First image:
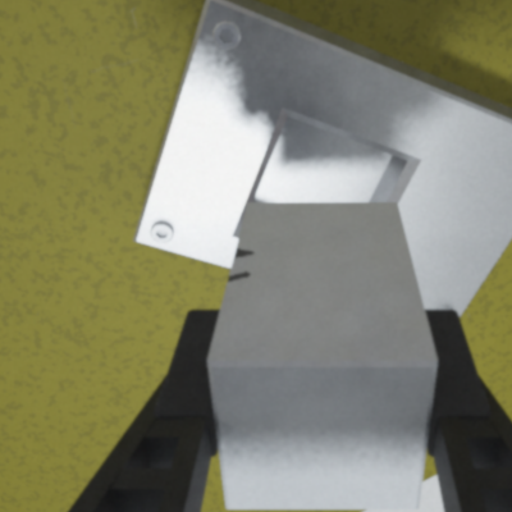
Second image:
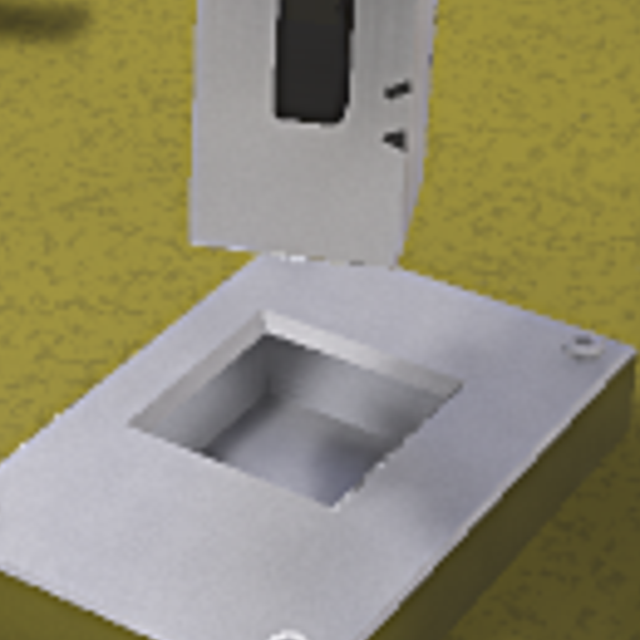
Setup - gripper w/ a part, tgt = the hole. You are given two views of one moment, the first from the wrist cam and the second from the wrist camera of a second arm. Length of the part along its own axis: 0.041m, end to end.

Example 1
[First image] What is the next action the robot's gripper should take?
Tilt the part's rear end 5° to the right and 3° further from the camera, pivoting on its tip. Twist it 23° clockwise, as seen from its rear end. Move the part 3 mm to the right and 1 mm further from the camera. Then guide it straight in.

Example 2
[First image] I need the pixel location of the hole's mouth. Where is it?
[324, 198]

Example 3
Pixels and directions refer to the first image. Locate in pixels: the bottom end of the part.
[322, 264]

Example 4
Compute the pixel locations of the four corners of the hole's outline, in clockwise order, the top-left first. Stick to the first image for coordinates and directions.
[288, 119], [409, 164], [355, 266], [242, 232]

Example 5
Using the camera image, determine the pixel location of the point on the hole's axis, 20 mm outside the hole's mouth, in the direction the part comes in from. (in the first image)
[334, 246]

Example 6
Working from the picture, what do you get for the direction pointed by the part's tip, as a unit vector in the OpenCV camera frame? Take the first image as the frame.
[0.00, -0.49, 0.87]

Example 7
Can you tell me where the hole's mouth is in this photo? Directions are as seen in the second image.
[297, 403]

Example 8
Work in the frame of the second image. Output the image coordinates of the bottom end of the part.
[308, 214]

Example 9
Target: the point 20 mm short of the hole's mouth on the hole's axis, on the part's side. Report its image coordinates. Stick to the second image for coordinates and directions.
[297, 275]

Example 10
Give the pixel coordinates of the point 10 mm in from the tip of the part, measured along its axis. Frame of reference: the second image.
[313, 142]

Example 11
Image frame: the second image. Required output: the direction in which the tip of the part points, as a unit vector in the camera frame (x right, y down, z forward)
[-0.03, 0.89, 0.46]

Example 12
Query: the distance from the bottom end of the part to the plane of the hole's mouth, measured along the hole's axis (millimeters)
27 mm

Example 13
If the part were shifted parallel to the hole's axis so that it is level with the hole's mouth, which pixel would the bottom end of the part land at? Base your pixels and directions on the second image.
[308, 390]

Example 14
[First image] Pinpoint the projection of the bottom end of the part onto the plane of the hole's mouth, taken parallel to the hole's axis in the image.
[311, 195]
